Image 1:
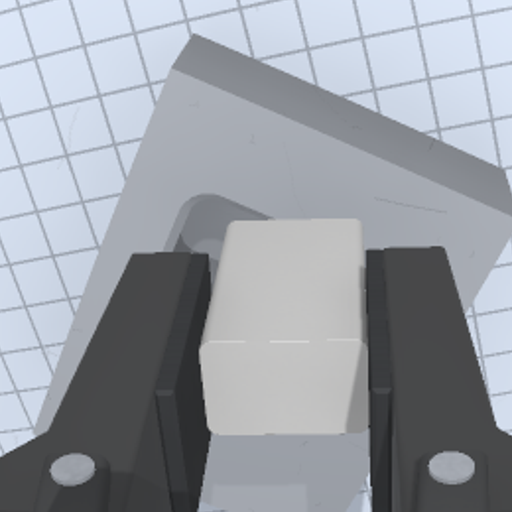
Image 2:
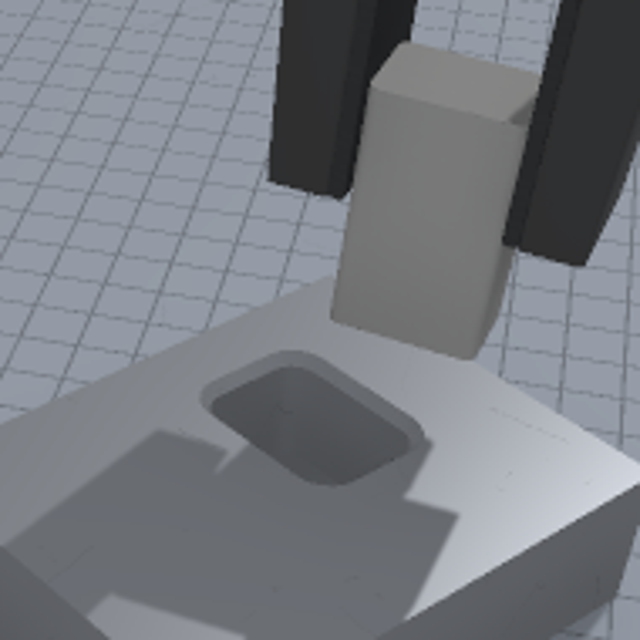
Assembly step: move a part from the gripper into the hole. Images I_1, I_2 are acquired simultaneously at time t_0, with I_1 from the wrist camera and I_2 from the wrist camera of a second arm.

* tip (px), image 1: [296, 261]
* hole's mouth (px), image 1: [245, 270]
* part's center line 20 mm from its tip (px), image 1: [291, 322]
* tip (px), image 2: [414, 314]
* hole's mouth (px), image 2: [310, 415]
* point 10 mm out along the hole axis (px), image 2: [318, 361]
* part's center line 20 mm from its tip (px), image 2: [439, 198]
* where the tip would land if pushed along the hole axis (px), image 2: [399, 400]
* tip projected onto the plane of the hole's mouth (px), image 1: [302, 221]

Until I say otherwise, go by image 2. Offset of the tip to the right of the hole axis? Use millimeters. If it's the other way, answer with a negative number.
+13.1

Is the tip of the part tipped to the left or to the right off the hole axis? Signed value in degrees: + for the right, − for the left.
-1

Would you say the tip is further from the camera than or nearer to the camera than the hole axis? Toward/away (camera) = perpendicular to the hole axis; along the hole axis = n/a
further

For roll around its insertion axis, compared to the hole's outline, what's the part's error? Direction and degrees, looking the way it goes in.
Counterclockwise 26°

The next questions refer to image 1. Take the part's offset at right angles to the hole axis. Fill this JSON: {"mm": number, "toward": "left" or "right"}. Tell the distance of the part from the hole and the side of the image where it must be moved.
{"mm": 8.5, "toward": "left"}
